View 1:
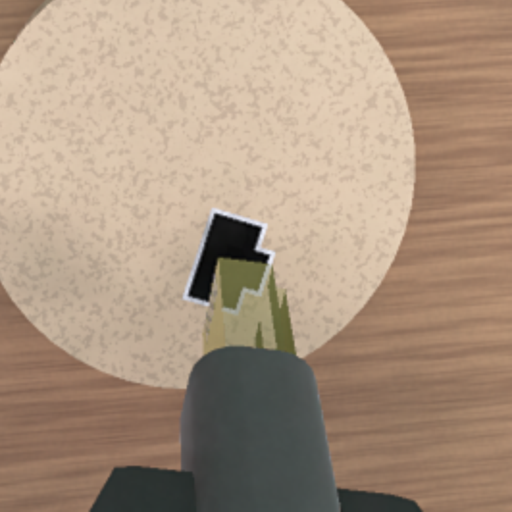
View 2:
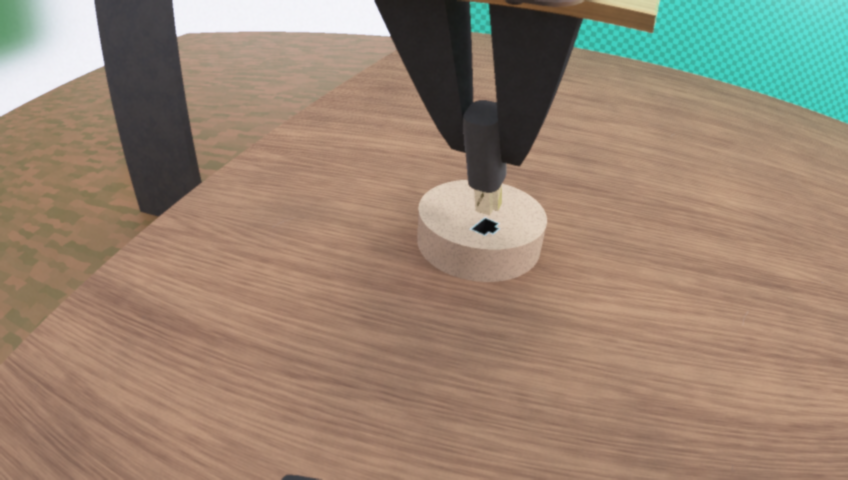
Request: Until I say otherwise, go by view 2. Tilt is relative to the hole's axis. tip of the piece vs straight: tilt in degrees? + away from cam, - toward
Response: +17°
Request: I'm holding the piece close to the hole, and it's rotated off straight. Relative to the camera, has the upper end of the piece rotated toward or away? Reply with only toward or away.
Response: toward
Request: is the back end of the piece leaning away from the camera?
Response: no
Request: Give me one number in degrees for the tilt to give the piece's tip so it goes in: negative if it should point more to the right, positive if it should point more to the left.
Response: +6°
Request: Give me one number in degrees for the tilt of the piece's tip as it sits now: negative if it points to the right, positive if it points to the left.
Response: -6°
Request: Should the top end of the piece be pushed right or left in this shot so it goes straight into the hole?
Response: Right.
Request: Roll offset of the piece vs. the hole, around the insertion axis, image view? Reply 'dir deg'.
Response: ccw 10
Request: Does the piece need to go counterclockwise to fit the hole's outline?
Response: No
